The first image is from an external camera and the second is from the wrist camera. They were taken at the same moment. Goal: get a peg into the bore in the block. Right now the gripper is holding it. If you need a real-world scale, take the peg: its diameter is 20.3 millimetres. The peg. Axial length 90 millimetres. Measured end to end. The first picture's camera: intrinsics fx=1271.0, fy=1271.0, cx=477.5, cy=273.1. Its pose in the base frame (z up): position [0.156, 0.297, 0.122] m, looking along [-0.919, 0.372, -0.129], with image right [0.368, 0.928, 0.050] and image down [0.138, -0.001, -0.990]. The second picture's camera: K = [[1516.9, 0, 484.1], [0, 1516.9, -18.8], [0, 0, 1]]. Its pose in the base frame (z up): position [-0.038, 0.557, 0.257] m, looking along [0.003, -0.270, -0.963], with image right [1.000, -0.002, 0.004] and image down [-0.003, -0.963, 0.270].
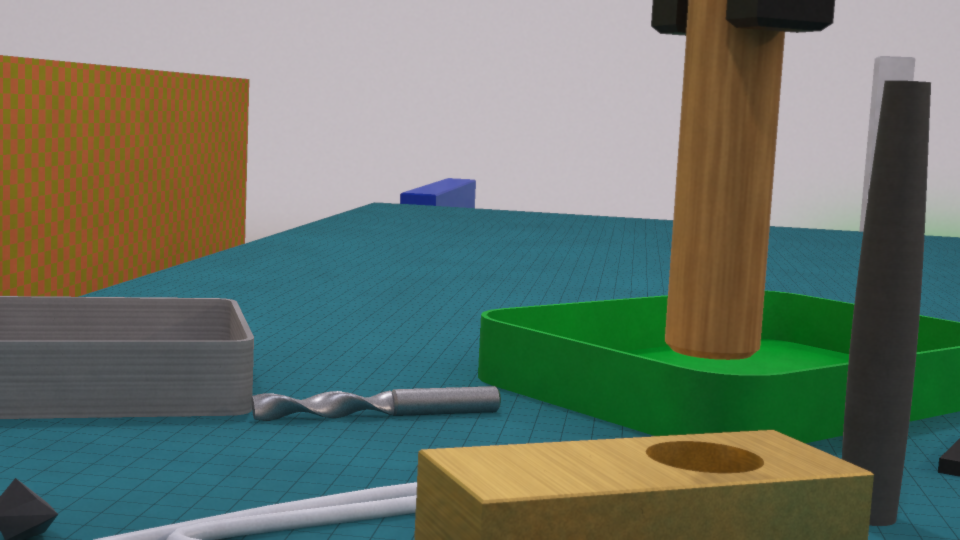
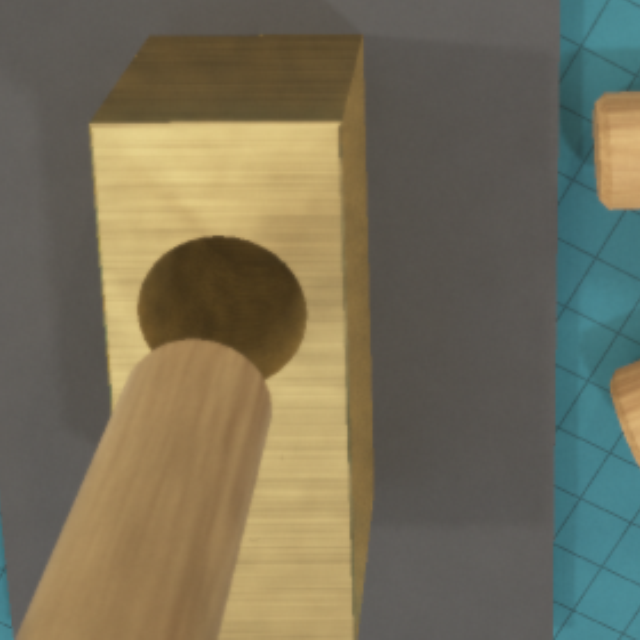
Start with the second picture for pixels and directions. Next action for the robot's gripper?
It's lined up and straight, so push it straight in.
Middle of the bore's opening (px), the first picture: [704, 456]
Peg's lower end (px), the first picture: [711, 351]
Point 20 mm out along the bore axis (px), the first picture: [711, 367]
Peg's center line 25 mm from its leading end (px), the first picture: [720, 237]
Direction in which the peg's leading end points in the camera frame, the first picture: [-0.05, 0.99, 0.13]
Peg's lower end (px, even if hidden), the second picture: [199, 399]
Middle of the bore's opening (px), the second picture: [222, 313]
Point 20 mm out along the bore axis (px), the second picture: [198, 382]
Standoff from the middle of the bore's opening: 23 mm
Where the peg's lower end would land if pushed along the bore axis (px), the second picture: [226, 317]
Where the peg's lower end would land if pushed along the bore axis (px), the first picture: [703, 457]
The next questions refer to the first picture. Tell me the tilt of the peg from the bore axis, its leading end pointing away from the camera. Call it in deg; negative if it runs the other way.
0
